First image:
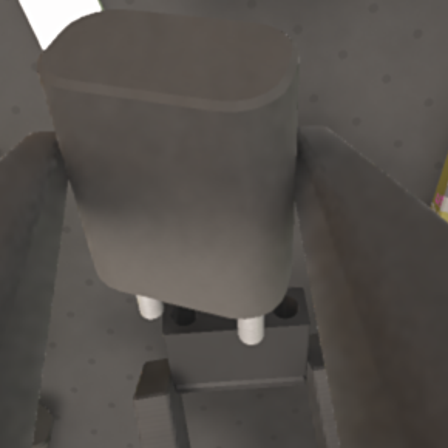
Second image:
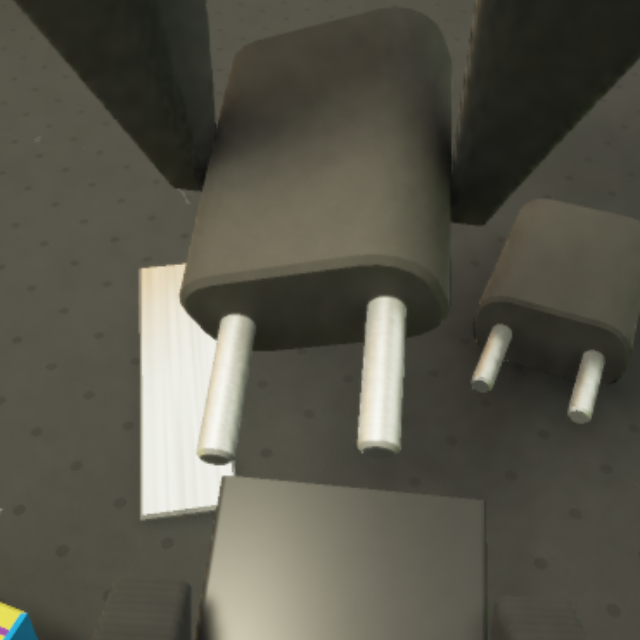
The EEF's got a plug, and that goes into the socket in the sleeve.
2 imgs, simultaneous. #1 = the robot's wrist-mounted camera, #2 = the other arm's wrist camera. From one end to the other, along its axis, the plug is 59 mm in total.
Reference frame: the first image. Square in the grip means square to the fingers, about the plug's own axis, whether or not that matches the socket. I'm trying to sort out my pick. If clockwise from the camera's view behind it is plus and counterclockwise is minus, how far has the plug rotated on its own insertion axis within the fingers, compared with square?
20°
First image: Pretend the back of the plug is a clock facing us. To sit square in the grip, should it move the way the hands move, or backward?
It should move backward, 20°.
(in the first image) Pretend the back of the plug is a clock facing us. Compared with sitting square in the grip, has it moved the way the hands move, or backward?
It has moved the way the hands move, 20°.
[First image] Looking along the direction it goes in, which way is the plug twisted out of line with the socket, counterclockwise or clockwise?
It's twisted 20° clockwise out of line.
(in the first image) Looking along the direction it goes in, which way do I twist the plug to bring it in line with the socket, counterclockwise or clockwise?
Twist it 20° counterclockwise.
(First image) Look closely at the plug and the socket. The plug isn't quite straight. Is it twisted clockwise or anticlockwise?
clockwise
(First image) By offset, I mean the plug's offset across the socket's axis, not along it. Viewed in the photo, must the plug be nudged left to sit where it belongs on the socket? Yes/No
No
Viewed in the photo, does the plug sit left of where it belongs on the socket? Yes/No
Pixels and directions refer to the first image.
Yes
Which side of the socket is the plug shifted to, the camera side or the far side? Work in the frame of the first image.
The camera side, 4 mm.
